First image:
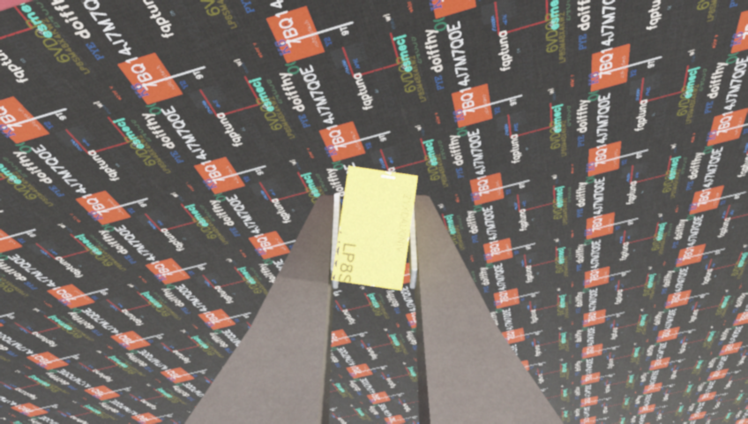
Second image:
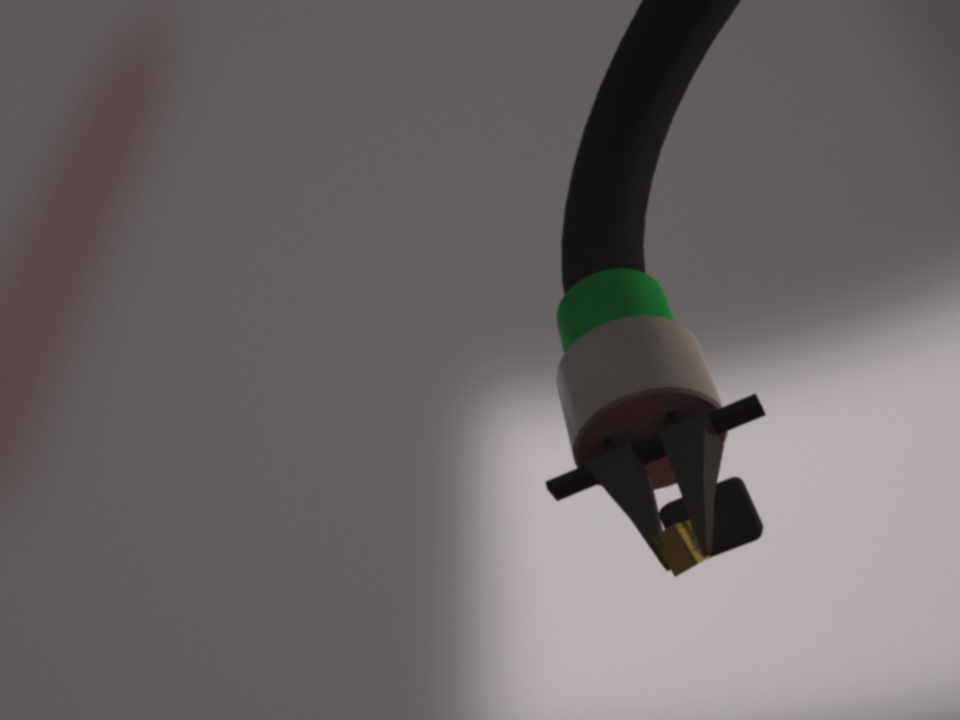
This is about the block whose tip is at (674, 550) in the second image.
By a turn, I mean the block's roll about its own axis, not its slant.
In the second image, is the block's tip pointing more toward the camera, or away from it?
toward

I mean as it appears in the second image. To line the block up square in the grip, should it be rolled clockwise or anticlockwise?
clockwise
